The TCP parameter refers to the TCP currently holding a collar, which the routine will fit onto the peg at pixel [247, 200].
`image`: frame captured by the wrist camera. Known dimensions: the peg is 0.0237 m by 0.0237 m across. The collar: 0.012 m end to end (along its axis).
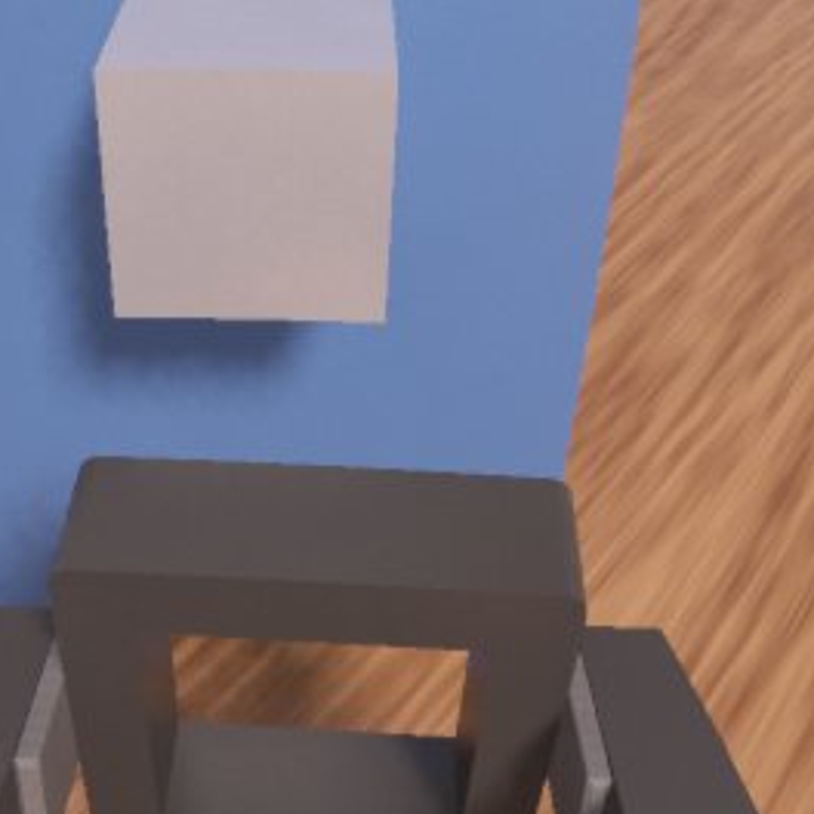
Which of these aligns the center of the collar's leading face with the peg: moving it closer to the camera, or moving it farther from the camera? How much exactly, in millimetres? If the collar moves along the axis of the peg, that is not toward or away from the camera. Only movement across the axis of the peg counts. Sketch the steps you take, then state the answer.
Leading end at (319, 634), peg at (247, 200)
Gap along the axis ≈ 24.0 mm
Pushed straight on, it lands at (325, 448)
Its miss has a component of 242.3 px farther from the camera
Scale that way ≈ 9.35 px/mm
Offset = 242.3 / 9.35 = 25.9 mm
Answer: closer, 25.9 mm
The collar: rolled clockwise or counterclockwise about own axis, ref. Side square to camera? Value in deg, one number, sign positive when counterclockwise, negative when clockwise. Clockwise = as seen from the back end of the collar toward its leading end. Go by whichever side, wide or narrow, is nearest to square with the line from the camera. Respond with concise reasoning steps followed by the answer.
Across its leading end, its midline runs from (100, 622) to (540, 646)
Square to the camera, that would run from (100, 619) to (539, 650)
So it's rolled about 1° counterclockwise
Answer: 1
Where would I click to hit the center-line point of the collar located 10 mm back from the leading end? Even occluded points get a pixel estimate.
(313, 730)
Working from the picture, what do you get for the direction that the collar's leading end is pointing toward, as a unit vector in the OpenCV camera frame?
[0.08, -0.73, 0.68]
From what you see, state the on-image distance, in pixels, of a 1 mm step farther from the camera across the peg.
10.5
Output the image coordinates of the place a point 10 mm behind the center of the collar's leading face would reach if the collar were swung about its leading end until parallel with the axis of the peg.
(316, 730)
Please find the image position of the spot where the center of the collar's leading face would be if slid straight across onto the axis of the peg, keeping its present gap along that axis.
(225, 366)
